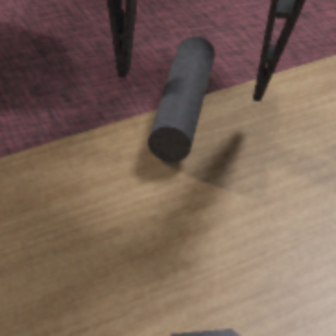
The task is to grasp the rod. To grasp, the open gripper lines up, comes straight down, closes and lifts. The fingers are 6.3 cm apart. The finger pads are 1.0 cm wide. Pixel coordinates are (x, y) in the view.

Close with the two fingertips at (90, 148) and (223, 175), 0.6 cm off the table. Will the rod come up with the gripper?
No
